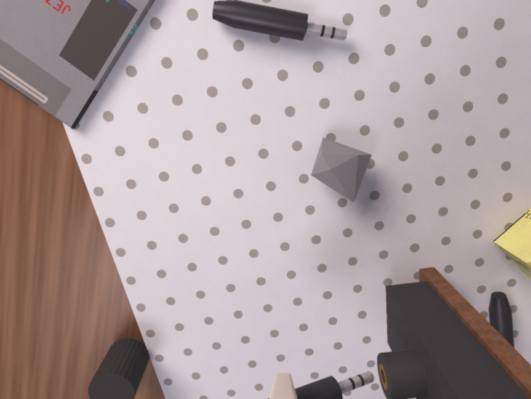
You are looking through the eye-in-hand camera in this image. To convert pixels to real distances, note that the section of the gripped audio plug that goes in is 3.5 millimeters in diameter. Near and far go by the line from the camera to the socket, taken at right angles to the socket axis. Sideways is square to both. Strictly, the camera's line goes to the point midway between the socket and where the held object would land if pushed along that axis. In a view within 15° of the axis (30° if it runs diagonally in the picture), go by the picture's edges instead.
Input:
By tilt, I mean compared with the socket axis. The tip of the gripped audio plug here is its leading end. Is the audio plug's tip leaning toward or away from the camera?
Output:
It's leaning away from the camera.

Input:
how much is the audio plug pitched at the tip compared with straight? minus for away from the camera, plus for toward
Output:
-19.7°

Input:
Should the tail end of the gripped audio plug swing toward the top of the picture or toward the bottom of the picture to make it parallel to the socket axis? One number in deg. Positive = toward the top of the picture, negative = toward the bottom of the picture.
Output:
+10.9

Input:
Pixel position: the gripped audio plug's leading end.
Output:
(371, 376)

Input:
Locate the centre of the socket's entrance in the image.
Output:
(383, 376)

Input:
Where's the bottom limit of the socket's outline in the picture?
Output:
(384, 383)

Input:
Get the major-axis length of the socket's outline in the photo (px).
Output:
14

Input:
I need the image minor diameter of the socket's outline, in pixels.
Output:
3

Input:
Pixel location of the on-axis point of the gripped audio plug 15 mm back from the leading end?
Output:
(332, 390)

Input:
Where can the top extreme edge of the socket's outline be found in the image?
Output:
(381, 369)

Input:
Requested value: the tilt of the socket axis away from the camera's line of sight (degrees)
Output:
77.8

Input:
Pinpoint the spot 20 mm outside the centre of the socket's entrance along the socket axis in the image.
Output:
(322, 383)

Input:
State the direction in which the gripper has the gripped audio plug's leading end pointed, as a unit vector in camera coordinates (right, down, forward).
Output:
[0.92, -0.13, 0.38]

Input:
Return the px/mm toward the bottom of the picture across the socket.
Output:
3.5

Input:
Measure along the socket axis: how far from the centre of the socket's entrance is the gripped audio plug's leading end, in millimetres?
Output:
3.7 mm

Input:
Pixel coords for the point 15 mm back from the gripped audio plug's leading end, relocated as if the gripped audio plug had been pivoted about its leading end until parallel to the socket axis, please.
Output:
(326, 381)

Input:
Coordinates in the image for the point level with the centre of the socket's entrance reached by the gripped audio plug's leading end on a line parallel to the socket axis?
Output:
(382, 374)

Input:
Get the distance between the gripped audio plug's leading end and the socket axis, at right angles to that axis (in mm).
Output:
0.5
